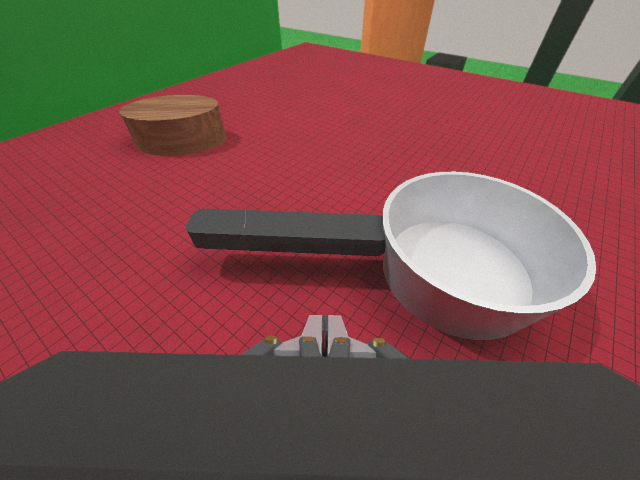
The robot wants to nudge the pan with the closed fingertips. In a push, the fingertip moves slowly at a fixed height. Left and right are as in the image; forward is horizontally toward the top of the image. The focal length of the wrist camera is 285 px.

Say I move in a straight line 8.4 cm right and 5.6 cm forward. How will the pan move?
It slides along with almost no turn.

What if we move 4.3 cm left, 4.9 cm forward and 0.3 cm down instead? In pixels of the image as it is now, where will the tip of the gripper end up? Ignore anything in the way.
(258, 266)

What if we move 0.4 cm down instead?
(324, 339)
